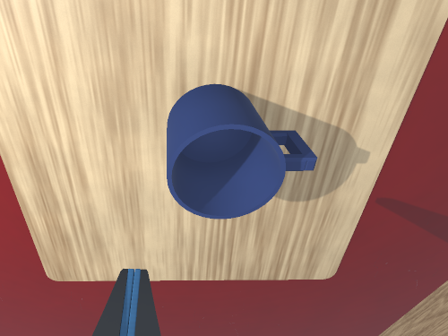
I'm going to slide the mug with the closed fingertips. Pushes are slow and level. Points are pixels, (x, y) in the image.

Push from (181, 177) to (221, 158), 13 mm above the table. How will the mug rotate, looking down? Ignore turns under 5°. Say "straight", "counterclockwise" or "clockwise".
counterclockwise
